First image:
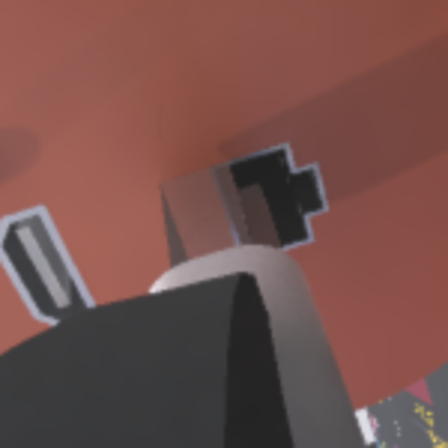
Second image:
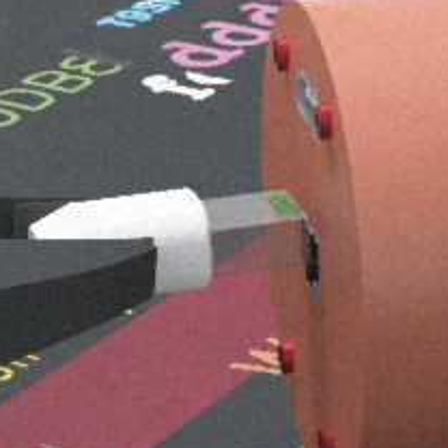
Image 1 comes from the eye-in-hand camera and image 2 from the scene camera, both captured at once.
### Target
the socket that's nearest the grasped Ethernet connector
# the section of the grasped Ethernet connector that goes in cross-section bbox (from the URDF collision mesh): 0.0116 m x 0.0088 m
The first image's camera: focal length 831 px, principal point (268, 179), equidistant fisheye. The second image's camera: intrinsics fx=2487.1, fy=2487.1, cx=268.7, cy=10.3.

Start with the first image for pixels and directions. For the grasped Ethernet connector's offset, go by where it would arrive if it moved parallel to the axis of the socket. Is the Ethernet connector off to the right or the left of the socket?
It's off to the left.
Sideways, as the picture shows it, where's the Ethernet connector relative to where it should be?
Too far left
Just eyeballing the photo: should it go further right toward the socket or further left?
It should go further right.
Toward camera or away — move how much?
1.7 mm away from the camera.
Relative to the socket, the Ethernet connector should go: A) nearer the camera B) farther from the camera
B
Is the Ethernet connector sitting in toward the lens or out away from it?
in
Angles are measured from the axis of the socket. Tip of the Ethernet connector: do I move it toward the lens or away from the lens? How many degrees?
Toward the lens, 6°
